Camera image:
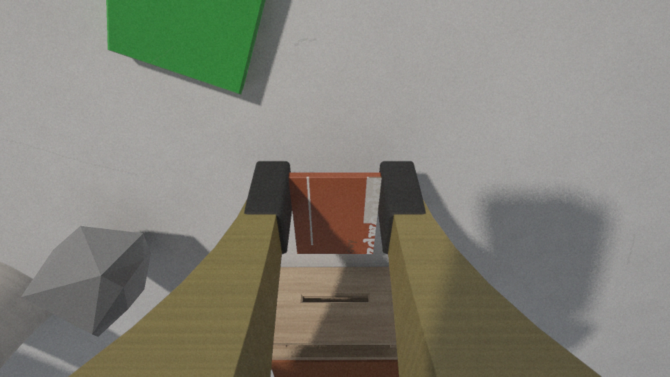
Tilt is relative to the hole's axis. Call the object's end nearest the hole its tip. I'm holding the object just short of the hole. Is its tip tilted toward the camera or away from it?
Toward the camera.
